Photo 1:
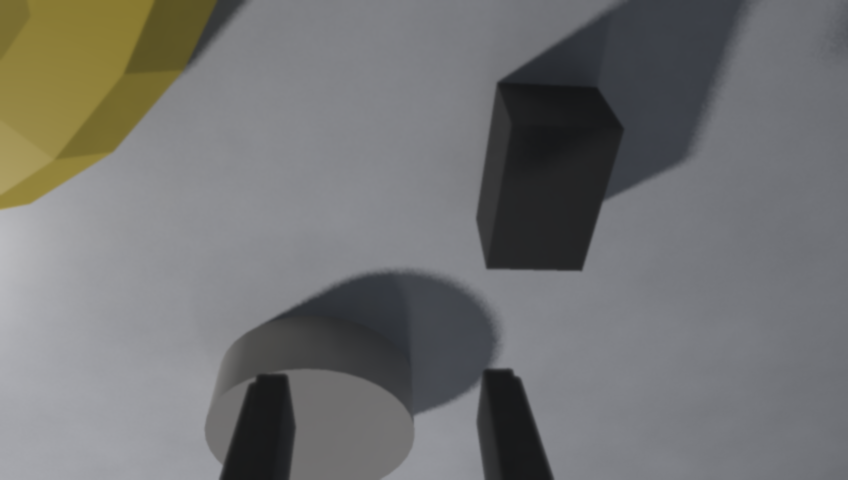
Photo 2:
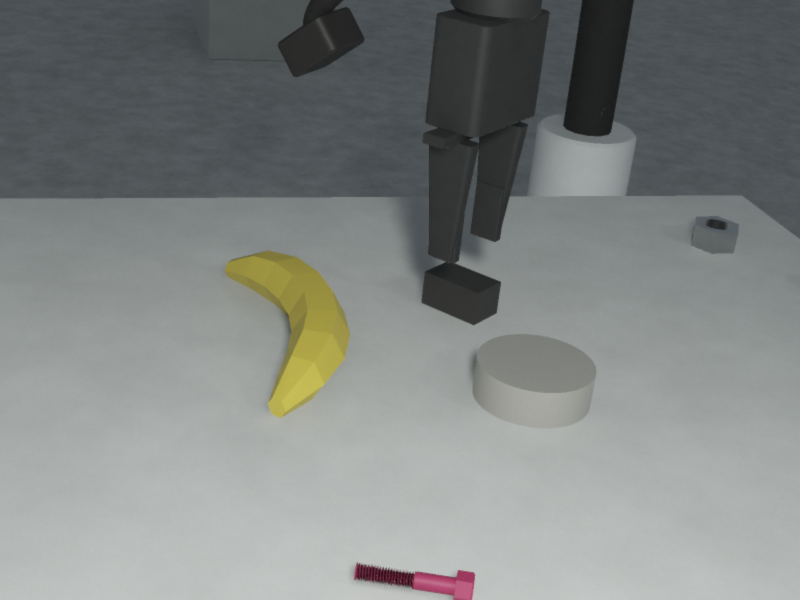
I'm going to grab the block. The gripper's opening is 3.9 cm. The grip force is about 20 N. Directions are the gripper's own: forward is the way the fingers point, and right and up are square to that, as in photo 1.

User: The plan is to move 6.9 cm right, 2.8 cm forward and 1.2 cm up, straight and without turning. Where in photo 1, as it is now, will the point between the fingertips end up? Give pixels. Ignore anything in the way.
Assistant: (673, 264)

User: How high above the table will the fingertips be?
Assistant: 3.4 cm

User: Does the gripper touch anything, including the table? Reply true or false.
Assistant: false

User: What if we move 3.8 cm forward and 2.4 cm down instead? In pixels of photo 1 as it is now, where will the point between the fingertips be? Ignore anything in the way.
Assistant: (386, 342)

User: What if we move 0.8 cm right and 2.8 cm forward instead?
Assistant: (418, 305)
